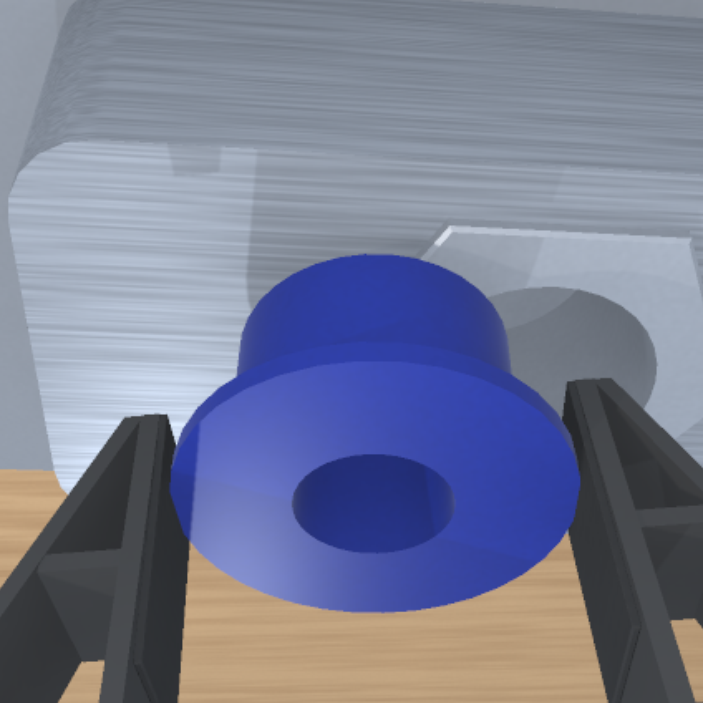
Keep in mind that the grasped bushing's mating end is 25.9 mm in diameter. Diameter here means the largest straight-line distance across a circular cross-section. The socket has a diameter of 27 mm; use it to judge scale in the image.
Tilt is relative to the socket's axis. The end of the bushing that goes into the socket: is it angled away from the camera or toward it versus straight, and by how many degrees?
Toward the camera, 2°

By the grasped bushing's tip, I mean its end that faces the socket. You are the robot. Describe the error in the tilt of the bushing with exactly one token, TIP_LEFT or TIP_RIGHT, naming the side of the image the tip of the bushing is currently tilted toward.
TIP_RIGHT

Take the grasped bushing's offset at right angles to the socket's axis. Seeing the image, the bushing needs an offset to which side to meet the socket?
The right

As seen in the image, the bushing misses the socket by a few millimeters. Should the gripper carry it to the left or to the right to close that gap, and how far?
To the right, 14.3 mm

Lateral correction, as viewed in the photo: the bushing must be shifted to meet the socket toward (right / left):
Right

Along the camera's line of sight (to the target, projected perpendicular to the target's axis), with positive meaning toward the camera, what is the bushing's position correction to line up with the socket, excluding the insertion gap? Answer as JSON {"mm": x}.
{"mm": -10.1}
